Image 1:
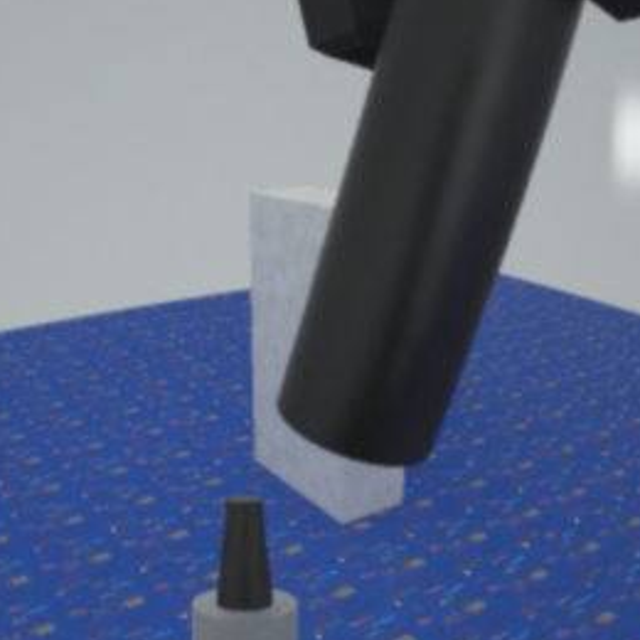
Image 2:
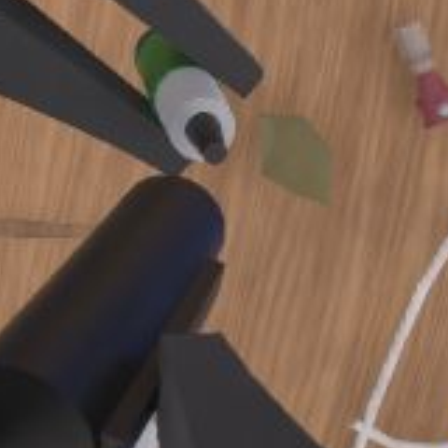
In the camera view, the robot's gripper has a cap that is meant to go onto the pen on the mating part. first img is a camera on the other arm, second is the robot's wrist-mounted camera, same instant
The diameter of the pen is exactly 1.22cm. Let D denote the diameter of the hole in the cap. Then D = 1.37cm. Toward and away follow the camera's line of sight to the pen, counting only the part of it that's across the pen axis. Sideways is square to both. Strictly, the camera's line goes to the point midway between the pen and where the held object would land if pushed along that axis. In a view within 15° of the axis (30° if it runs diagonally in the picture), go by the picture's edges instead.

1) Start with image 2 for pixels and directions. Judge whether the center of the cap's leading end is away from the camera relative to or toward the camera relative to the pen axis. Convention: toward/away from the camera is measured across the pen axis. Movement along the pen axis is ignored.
Away
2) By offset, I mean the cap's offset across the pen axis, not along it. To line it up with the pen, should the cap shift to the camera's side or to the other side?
the camera's side
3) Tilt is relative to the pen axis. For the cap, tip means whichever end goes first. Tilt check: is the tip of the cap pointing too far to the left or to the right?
right
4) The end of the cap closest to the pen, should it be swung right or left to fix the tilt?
It should be swung left.
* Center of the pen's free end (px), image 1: (244, 498)
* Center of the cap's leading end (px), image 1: (353, 426)
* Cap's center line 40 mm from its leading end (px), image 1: (480, 32)
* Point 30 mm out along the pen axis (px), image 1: (242, 201)
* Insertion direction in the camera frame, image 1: [0.01, 1.00, 0.09]
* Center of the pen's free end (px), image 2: (215, 153)
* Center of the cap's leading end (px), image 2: (172, 225)
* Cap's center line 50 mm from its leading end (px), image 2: (22, 425)
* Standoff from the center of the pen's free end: 7.4 mm
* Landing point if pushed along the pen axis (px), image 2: (165, 205)
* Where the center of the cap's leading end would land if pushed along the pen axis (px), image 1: (352, 498)
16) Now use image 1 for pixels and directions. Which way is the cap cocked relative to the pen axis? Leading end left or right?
Left
